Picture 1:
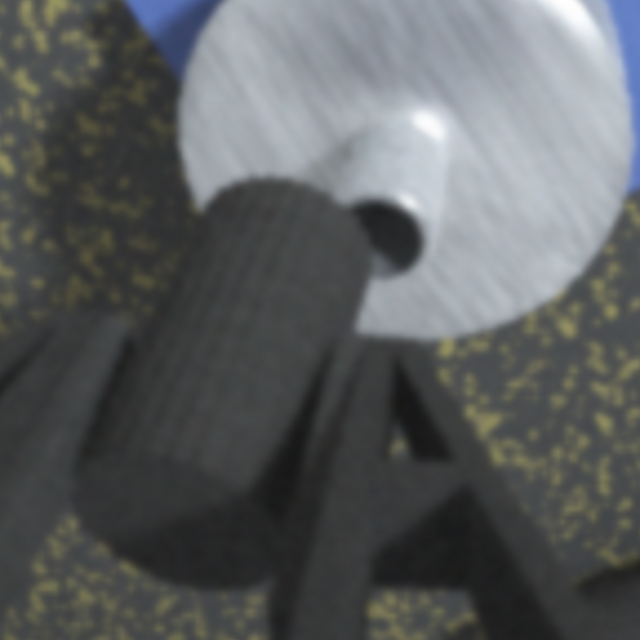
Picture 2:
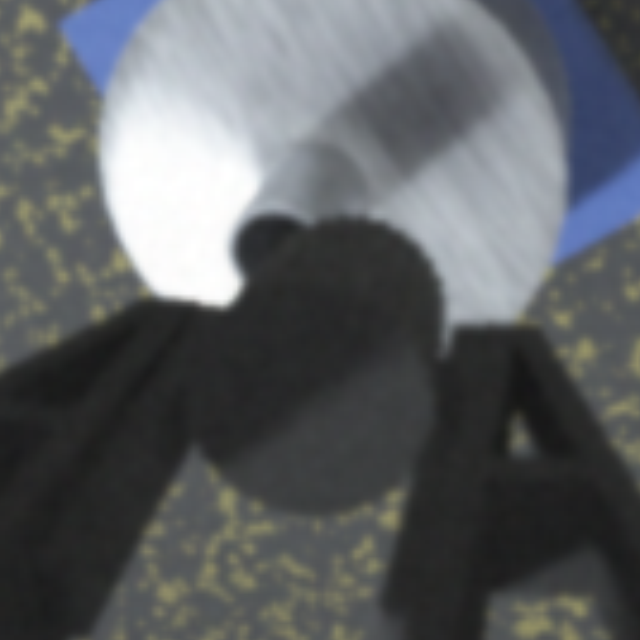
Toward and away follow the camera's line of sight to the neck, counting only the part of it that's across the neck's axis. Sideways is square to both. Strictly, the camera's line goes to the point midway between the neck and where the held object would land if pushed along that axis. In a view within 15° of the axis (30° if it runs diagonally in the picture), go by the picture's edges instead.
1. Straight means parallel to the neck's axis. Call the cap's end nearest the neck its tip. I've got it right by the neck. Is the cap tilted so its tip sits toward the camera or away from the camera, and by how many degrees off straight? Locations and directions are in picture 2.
Tip away from the camera, 13.4°
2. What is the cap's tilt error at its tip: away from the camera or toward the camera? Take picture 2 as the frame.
The tip is off by 13.4° away from the camera.
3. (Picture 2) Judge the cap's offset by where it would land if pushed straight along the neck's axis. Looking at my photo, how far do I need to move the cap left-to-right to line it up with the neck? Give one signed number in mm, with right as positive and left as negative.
-7.3 mm
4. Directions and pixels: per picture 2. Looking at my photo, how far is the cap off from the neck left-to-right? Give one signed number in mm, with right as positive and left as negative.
+7.3 mm
